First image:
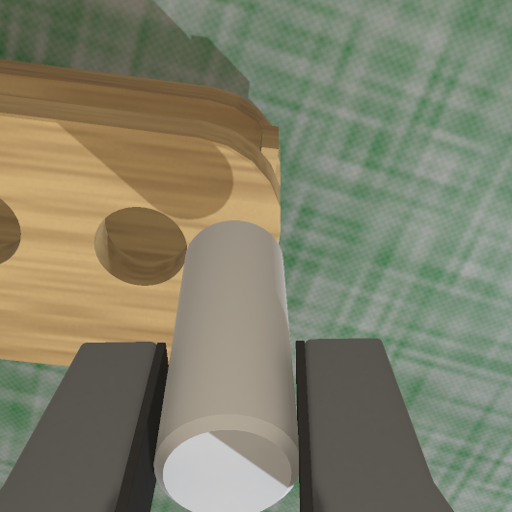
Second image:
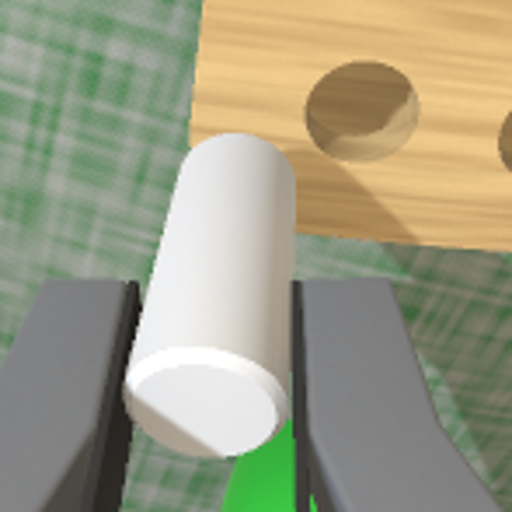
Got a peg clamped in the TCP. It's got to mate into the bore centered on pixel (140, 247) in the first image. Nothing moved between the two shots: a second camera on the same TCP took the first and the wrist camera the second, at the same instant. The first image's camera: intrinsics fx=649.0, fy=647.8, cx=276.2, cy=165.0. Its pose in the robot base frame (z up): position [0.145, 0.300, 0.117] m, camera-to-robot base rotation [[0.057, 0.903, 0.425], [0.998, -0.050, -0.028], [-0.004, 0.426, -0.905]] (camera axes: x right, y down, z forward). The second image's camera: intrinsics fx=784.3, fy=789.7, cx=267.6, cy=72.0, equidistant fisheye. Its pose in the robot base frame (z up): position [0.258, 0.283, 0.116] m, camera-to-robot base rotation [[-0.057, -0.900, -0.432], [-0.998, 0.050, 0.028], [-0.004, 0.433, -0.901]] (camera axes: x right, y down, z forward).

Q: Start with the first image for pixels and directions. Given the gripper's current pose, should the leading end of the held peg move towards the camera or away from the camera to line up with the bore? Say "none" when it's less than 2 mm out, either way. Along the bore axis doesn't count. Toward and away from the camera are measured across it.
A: Away
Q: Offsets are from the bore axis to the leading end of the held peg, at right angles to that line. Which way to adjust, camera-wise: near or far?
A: Far.
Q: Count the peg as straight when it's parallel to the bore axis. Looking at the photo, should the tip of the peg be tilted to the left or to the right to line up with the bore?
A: To the right.
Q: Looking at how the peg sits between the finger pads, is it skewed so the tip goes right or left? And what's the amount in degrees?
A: 2.5° left
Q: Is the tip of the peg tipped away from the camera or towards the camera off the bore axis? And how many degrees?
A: 0.1° towards
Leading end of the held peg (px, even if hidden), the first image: x=234, y=258
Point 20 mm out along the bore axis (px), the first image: x=114, y=321
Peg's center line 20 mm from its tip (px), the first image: x=231, y=346
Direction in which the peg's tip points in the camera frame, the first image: [-0.04, -0.44, 0.90]
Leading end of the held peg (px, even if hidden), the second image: x=237, y=180
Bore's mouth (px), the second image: x=362, y=113
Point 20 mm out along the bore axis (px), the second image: x=379, y=195
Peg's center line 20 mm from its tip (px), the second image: x=223, y=279
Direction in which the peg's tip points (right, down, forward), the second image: [0.05, -0.42, 0.91]
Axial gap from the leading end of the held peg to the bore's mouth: 10 mm
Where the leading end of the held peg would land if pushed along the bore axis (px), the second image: x=240, y=141
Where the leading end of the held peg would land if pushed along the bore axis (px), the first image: x=238, y=226
